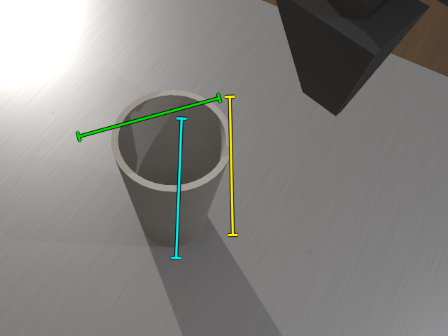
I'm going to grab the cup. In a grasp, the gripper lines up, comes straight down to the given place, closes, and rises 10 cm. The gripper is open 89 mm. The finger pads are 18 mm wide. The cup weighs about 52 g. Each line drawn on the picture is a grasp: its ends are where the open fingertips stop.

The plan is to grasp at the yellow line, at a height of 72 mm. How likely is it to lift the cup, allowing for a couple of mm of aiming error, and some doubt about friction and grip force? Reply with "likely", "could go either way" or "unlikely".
unlikely
